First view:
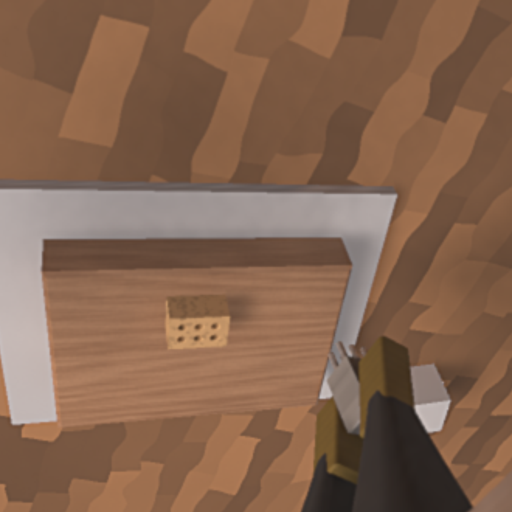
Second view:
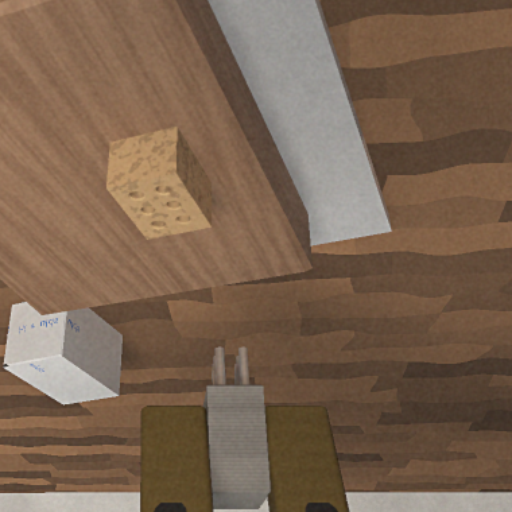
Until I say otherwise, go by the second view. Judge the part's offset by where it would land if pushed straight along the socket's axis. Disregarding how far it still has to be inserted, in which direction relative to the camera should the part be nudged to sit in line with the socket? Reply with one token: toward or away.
toward

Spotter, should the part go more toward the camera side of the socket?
Yes

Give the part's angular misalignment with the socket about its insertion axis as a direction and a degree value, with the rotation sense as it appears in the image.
clockwise 23 deg

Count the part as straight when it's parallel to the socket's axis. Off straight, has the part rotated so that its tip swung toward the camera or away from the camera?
Toward the camera

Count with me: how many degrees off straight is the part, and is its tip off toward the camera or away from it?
4 degrees, toward the camera.

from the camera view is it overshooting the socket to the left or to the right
to the right

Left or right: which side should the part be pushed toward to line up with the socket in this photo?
left

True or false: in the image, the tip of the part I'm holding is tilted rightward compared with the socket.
False

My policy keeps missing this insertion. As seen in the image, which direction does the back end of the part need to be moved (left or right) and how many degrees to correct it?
Left, 2 degrees

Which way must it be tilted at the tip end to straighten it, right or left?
right
